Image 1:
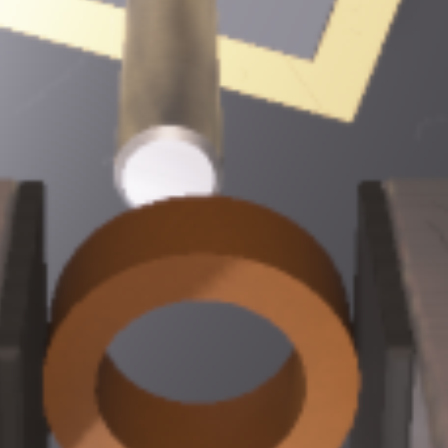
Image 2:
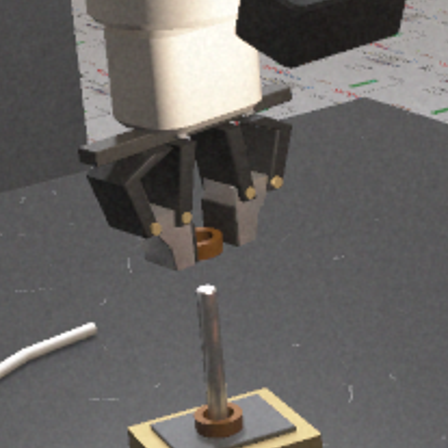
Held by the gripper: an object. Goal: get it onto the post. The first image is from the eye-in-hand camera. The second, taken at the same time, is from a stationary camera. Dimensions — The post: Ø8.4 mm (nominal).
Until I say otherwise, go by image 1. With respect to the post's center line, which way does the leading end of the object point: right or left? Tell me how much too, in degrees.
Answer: 0.1° left
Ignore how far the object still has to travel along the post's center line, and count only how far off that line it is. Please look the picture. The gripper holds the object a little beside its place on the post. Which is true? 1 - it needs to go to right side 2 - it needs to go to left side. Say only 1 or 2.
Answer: 2
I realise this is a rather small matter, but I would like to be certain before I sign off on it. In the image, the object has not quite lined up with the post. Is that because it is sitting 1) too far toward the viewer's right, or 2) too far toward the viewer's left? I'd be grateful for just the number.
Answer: 1
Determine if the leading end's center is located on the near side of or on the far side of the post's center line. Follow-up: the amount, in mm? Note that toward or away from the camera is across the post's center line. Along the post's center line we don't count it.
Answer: 0.1 mm to the far side
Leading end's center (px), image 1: [199, 321]
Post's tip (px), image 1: [168, 179]
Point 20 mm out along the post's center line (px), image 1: [166, 355]
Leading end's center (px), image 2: [198, 252]
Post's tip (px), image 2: [206, 288]
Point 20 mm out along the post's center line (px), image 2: [201, 241]
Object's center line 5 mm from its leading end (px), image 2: [197, 240]
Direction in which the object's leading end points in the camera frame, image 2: [0.09, 0.94, 0.34]
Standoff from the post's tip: 16.4 mm
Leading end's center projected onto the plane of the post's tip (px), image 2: [201, 290]
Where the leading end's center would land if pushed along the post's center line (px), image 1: [197, 180]
